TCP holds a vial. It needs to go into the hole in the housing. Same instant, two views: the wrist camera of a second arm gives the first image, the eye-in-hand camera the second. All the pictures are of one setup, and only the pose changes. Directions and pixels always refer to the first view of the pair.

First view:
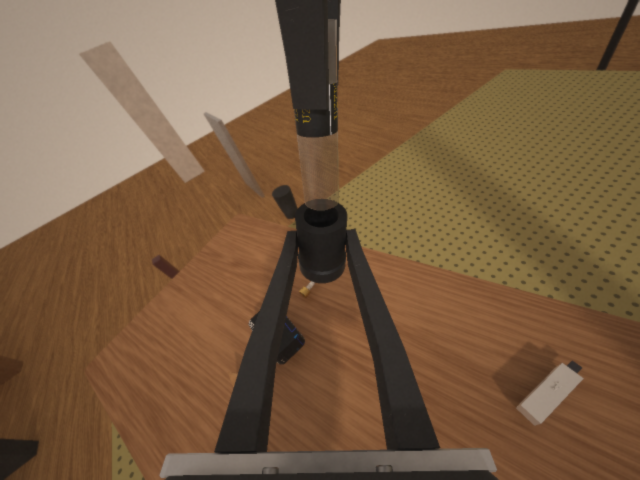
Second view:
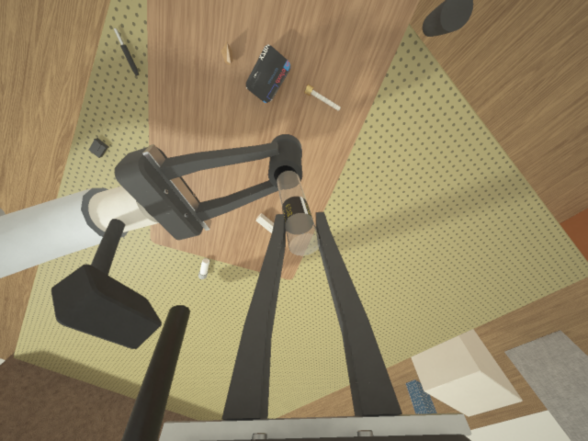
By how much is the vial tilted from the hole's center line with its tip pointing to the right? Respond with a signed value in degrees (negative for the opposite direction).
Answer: 2
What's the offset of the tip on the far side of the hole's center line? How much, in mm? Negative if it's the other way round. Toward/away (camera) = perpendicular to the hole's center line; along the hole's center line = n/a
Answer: 2.7
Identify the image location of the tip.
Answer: (321, 202)

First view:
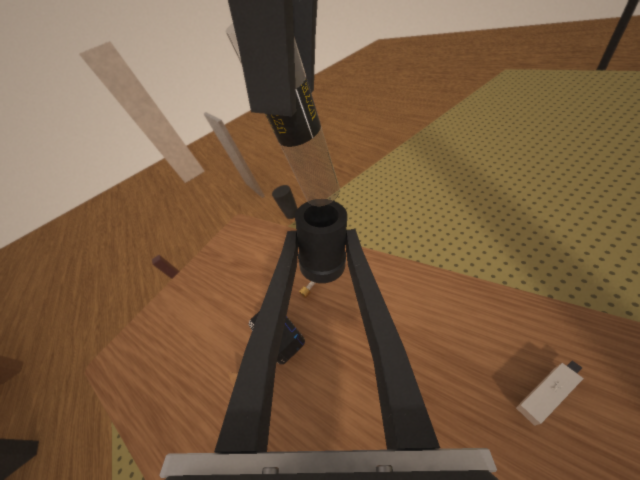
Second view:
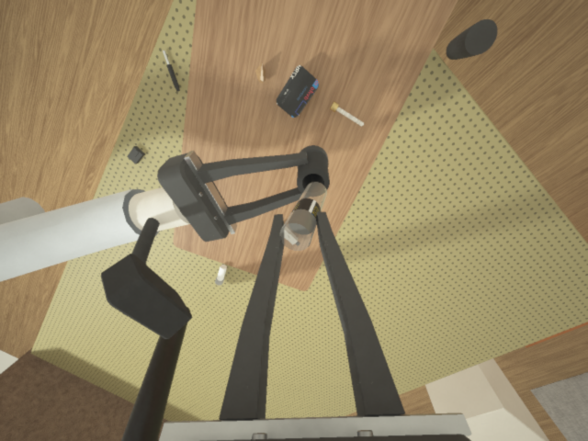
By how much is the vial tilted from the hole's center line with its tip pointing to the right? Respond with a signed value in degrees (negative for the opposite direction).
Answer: 15
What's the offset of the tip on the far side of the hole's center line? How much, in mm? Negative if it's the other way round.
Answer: 2.6
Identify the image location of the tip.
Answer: (323, 193)

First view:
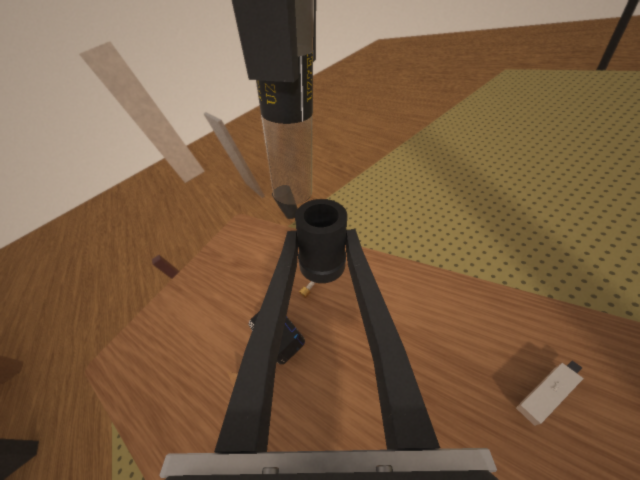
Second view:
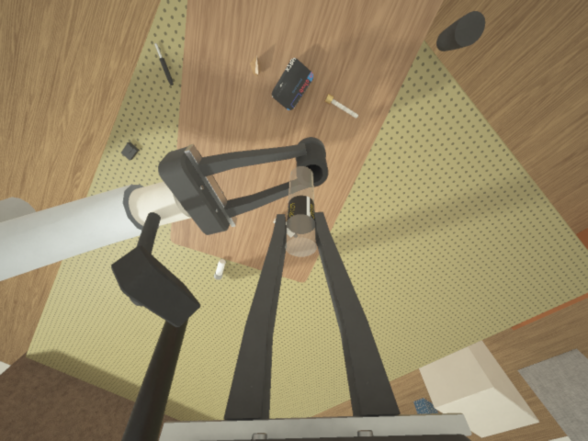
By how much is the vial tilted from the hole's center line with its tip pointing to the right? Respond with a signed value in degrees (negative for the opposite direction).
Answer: -3
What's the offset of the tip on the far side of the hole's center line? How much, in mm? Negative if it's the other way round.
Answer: -7.6
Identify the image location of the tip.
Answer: (292, 193)

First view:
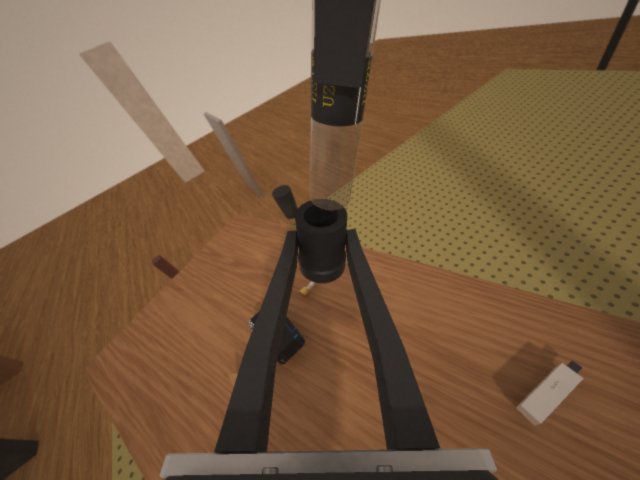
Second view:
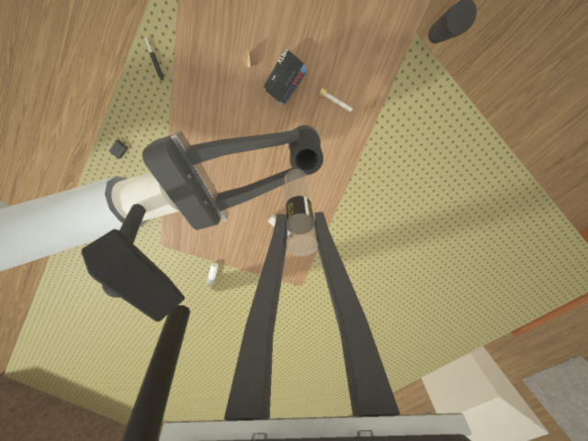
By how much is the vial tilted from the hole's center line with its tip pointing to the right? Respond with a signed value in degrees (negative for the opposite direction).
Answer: -3
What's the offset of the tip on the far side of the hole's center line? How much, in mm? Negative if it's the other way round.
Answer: -13.0
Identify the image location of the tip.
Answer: (330, 198)
